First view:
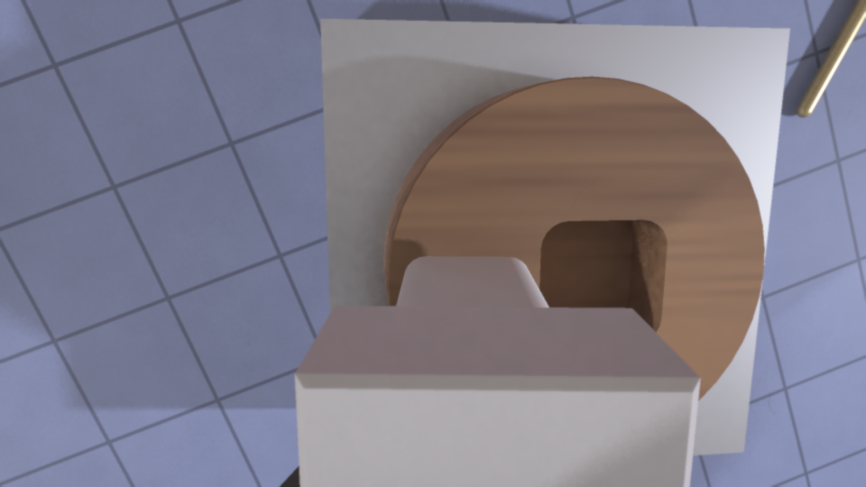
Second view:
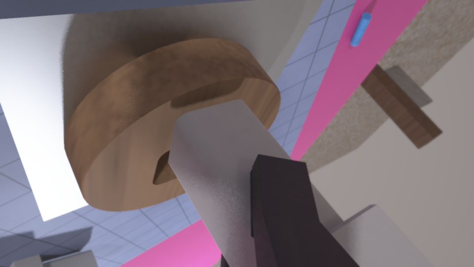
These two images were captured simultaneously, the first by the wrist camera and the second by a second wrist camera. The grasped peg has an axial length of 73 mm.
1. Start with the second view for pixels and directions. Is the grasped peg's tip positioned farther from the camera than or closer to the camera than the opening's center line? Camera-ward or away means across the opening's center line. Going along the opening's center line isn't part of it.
closer
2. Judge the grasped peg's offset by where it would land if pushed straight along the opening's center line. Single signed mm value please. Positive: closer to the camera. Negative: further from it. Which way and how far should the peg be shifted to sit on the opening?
-31.7
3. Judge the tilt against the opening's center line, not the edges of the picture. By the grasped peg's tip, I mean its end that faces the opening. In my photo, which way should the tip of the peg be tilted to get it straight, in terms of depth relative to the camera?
Toward the camera
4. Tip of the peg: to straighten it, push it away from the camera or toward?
Toward
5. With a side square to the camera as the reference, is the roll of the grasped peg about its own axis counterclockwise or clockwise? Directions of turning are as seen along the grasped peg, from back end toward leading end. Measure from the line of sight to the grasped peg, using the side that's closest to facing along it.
clockwise
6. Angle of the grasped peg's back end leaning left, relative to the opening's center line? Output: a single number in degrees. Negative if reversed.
-3
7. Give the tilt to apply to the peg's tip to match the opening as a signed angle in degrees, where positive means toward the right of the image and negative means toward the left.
+3°
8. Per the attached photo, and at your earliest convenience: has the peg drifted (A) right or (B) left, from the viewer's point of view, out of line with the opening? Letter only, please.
A
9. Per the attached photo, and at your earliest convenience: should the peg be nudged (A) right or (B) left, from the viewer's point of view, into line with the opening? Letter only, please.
B
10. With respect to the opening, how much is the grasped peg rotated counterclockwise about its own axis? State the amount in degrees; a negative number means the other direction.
0
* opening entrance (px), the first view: (602, 284)
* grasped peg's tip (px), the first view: (466, 316)
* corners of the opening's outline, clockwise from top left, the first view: (541, 221), (669, 219), (659, 343), (537, 348)
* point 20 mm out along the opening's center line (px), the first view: (641, 310)
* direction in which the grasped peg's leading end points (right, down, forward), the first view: [0.02, -0.20, 0.98]
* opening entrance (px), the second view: (187, 160)
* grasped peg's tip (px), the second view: (206, 133)
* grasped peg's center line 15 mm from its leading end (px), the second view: (229, 166)
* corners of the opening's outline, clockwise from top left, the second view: (159, 152), (225, 131), (208, 166), (150, 188)
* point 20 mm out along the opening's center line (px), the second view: (209, 199)
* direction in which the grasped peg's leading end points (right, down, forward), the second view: [-0.54, -0.70, 0.48]
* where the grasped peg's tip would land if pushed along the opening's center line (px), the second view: (195, 116)
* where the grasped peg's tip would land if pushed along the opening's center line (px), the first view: (460, 306)
